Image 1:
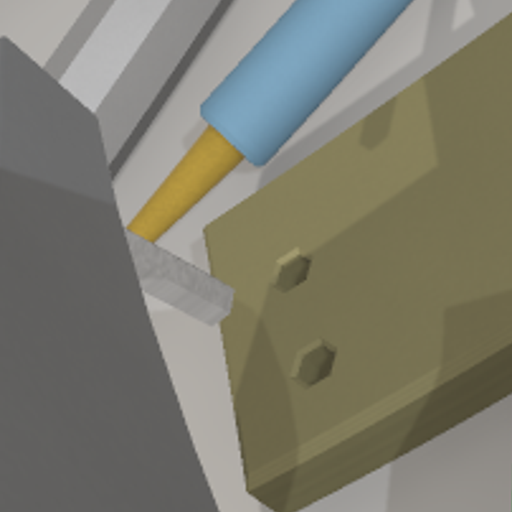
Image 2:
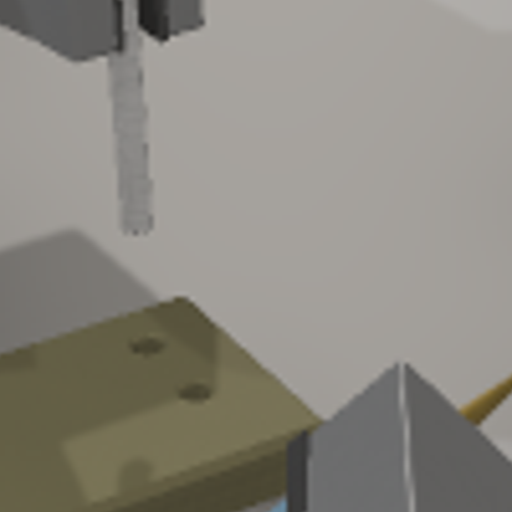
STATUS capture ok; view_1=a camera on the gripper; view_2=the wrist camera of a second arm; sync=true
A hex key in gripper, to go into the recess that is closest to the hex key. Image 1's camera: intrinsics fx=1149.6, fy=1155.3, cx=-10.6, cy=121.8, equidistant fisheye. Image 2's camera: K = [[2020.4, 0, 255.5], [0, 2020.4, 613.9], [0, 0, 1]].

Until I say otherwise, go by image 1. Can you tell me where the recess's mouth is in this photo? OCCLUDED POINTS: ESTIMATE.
(313, 363)
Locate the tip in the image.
(218, 304)
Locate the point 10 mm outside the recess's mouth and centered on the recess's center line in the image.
(265, 321)
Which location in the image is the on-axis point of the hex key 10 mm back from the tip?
(155, 270)
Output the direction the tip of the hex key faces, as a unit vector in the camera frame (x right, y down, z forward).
[0.76, 0.43, 0.49]
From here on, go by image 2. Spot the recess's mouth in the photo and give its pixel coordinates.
(148, 343)
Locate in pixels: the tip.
(137, 229)
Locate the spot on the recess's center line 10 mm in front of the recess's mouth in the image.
(143, 286)
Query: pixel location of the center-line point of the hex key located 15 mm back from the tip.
(130, 129)
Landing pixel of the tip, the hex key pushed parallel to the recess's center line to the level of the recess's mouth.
(147, 335)
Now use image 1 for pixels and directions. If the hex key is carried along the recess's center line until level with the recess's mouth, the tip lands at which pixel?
(310, 381)
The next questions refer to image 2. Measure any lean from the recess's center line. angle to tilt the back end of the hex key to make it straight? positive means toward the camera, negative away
+10°
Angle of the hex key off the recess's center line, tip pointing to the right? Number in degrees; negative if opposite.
-1
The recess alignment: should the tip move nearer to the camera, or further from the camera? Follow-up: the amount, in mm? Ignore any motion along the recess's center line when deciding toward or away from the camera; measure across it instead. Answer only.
2.4 mm nearer
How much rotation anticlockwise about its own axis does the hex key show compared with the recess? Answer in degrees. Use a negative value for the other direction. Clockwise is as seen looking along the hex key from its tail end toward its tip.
+2
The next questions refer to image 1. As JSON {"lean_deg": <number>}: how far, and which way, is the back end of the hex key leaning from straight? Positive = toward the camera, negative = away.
{"lean_deg": 5}
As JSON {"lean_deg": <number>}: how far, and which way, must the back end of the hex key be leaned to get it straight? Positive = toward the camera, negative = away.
{"lean_deg": -5}
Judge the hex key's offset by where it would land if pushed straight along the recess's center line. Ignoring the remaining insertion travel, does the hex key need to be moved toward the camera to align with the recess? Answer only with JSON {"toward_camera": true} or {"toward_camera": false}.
{"toward_camera": false}
